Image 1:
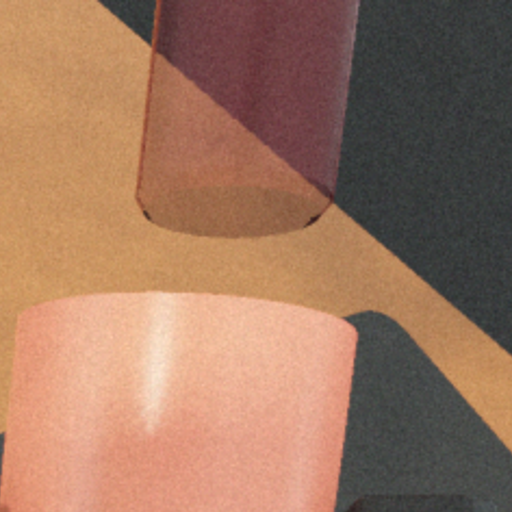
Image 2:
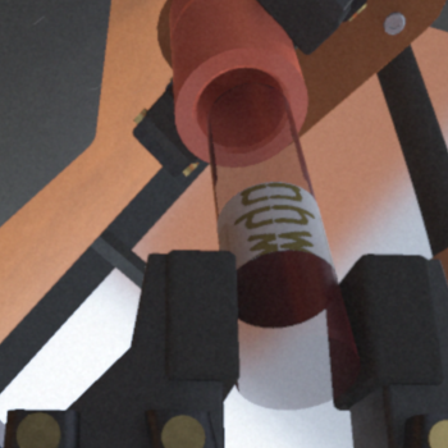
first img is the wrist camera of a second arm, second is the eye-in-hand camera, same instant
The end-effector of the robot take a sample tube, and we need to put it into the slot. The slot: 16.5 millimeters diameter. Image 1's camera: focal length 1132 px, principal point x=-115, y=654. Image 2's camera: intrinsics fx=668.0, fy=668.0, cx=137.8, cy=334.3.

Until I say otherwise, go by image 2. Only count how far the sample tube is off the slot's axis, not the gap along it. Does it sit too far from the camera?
No.
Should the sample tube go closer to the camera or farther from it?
Farther
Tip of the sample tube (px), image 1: x=230, y=213
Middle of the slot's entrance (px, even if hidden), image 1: x=181, y=331
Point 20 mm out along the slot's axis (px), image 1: x=213, y=52
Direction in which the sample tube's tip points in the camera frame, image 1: [-0.09, 0.99, 0.10]
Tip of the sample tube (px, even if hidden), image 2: x=248, y=119
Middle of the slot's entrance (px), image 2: x=240, y=112
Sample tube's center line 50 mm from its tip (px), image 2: x=290, y=342
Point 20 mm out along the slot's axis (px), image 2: x=252, y=177
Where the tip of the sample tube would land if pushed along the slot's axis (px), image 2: x=242, y=90
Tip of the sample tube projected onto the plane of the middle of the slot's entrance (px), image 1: x=215, y=342
